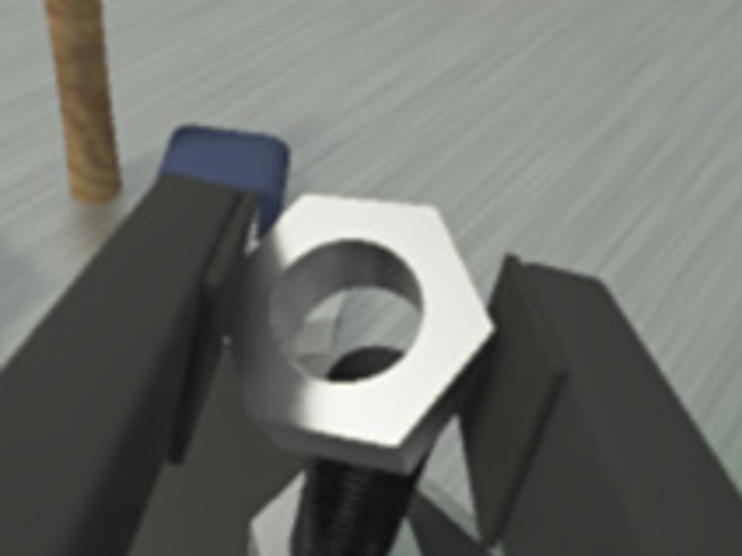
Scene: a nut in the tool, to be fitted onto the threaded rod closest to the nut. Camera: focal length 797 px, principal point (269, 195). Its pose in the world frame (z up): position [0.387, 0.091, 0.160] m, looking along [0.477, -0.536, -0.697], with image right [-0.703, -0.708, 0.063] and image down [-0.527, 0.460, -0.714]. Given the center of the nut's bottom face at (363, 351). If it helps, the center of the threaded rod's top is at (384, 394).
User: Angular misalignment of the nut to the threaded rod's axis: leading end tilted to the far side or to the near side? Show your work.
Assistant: Leading end at (363, 351)
10 mm back along its center line: (350, 320)
If it were straight, that would be at (376, 298)
The difference has a component of 23.6 px to the near side
At about 7.21 px/mm, that's 23.6 / 7.21 = 3.3 mm
Its rear end leans asin(3.3 / 10) = 19° that way, so its leading end points to the far side
Answer: far side

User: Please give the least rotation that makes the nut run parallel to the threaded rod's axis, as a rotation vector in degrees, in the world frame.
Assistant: [22, -2, 0]

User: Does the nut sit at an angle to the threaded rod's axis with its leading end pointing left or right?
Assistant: right

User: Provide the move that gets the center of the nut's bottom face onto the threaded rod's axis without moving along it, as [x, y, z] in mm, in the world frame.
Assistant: [-3.5, -1.6, 0.0]

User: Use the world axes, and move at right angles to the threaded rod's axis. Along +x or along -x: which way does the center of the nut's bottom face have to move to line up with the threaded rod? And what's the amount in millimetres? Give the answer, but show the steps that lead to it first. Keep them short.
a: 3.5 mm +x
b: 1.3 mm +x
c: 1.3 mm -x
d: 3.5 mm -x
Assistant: Move right ≈ 3.8 mm, along [-0.89, -0.45, 0.00]
Move to the far side ≈ -0.2 mm, along [0.45, -0.89, 0.00]
x: 3.8 × -0.89 + -0.2 × 0.45 = -3.5 mm
Answer: d

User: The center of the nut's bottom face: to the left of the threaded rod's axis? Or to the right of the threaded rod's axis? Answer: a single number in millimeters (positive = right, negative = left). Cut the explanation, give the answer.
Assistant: -3.8

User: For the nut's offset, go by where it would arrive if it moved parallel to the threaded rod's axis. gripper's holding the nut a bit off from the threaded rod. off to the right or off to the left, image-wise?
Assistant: to the left

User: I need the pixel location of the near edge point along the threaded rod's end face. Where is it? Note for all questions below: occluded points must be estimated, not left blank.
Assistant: (371, 445)

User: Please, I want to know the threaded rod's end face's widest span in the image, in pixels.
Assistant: 120

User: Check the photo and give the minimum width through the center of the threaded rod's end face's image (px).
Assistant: 99

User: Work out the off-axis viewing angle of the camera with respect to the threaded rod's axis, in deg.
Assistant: 34

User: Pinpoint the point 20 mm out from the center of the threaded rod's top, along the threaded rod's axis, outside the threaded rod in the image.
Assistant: (415, 292)

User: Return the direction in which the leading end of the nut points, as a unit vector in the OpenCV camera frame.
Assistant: [0.23, 0.50, 0.83]

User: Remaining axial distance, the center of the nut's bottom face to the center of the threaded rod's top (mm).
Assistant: 7.0 mm

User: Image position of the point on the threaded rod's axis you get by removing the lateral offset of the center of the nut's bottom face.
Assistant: (394, 362)

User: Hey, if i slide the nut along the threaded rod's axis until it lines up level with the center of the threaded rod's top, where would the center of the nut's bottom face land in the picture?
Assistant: (355, 384)
